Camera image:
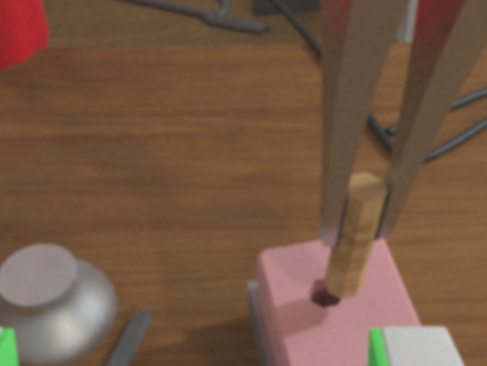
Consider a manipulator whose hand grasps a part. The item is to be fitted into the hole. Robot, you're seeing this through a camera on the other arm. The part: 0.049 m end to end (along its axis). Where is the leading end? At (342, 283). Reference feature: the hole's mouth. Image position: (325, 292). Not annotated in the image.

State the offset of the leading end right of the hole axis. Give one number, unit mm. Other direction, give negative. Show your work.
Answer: Leading end at (342, 283), hole at (325, 292)
Gap along the axis ≈ 10.5 mm
Pushed straight in, it lands at (341, 301)
Its miss has a component of 16.2 px right
Scale that way ≈ 2.7 px/mm
Offset = 16.2 / 2.7 = 6.0 mm
Answer: +6.0
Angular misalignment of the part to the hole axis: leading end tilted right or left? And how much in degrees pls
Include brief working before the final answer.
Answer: Leading end at (342, 283)
30 mm back along its center line: (356, 227)
If it were straight, that would be at (347, 228)
The difference has a component of 8.0 px right
At about 3.01 px/mm, that's 8.0 / 3.01 = 2.7 mm
Its upper end leans asin(2.7 / 30) = 5° that way, so its leading end points left
Answer: left, 5 deg
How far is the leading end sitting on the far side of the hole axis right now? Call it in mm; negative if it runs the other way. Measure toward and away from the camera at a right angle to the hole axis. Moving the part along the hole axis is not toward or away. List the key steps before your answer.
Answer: Leading end at (342, 283), hole at (325, 292)
Gap along the axis ≈ 10.5 mm
Pushed straight in, it lands at (341, 301)
Its miss has a component of 7.4 px toward the camera
Scale that way ≈ 2.18 px/mm
Offset = 7.4 / 2.18 = 3.4 mm
Answer: -3.4
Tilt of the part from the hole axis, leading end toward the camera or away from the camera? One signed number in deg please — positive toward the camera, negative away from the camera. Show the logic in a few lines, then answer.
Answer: Leading end at (342, 283)
30 mm back along its center line: (356, 227)
If it were straight, that would be at (347, 228)
The difference has a component of 1.8 px away from the camera
At about 2.24 px/mm, that's 1.8 / 2.24 = 0.8 mm
Its upper end leans asin(0.8 / 30) = 2° that way, so its leading end points toward the camera
Answer: +2
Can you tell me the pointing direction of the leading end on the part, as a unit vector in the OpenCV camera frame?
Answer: [-0.08, 0.72, 0.69]
